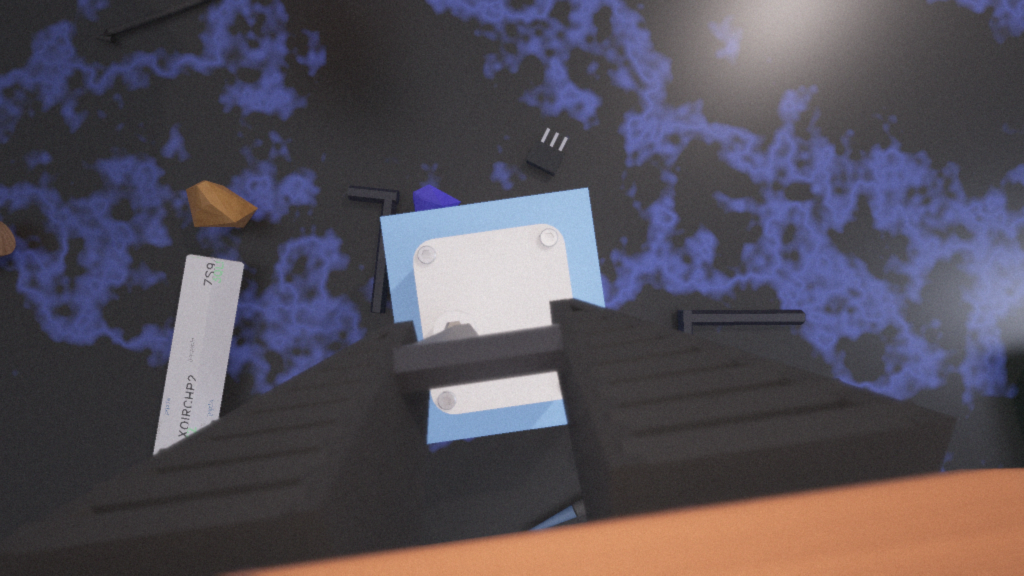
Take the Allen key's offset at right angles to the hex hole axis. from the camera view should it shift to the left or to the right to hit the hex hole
to the left

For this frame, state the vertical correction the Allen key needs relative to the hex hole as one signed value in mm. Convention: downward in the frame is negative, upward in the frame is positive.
-1 mm
